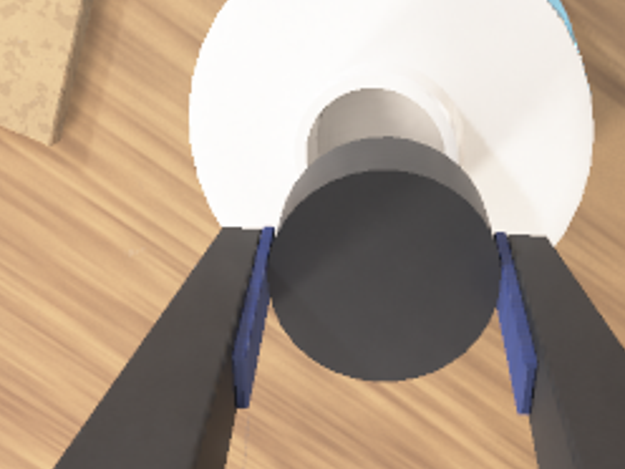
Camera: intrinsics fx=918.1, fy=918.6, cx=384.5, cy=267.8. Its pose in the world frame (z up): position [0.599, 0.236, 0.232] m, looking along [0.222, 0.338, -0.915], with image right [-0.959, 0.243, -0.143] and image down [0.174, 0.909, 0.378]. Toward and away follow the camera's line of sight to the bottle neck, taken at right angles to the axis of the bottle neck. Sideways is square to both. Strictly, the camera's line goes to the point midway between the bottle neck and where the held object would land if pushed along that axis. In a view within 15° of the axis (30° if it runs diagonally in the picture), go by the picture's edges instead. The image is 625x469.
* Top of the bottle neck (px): x=374, y=158
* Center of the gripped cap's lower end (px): x=384, y=237
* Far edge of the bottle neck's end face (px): x=342, y=227
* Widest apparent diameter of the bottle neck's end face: 166 px
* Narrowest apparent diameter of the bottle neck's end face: 158 px
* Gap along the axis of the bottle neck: 11.5 mm
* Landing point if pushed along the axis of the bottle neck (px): x=392, y=216
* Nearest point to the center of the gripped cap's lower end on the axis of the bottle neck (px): x=364, y=176
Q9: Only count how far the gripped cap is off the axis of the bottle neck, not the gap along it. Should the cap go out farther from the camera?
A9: No
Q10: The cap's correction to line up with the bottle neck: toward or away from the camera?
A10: Toward
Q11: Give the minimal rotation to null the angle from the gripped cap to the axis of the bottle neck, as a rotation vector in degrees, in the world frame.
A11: [4, 8, 0]
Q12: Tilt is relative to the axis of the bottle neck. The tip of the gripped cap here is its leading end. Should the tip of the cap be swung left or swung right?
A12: It should be swung right.
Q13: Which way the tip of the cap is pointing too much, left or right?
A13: It points too much to the left.
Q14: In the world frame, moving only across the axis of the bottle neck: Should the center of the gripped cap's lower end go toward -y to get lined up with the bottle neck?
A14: Yes
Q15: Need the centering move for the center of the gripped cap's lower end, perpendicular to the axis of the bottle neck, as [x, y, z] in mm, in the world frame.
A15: [0.5, -11.4, 0.0]
